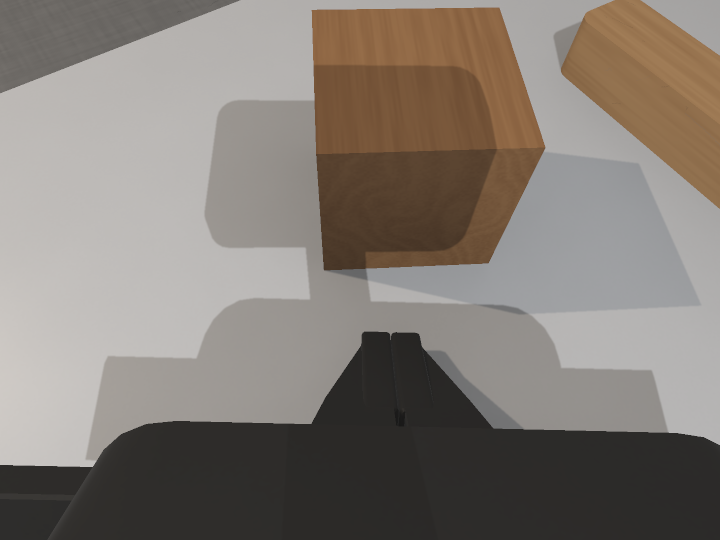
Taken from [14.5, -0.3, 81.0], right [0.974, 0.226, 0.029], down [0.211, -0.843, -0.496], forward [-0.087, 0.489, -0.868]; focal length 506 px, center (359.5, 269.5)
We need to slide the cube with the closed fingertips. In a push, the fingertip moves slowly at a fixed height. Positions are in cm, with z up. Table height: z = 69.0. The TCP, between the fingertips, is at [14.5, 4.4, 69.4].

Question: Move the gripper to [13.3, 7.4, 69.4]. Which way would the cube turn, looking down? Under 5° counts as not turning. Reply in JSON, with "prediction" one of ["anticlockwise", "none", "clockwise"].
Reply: {"prediction": "clockwise"}

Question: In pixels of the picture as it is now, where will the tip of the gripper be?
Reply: [366, 235]

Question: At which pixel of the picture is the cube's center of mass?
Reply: [406, 146]
